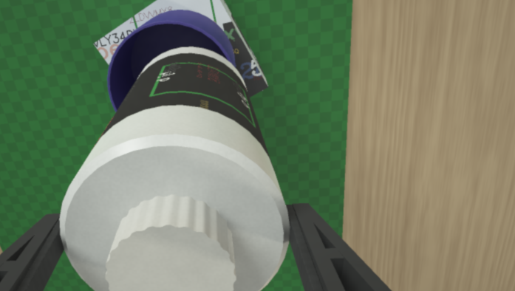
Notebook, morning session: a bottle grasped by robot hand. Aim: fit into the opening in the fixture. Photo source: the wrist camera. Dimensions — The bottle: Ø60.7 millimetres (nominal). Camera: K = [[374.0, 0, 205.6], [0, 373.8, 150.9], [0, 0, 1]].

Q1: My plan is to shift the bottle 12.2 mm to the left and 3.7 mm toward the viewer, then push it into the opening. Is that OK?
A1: Not yet. Swing the bottle's tail end 2° to the left, pivoting on its leading end. Then make that move, and push it straight in.
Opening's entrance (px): x=171, y=89
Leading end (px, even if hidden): x=190, y=104
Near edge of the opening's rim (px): x=192, y=27
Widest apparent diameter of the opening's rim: 127 px
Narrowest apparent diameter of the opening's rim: 119 px
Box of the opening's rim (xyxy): [109, 24, 233, 145]
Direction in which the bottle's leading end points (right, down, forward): [0.00, -0.44, 0.90]
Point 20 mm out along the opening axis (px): x=166, y=101
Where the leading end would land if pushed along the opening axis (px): x=191, y=103
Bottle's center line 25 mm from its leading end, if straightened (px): x=186, y=122
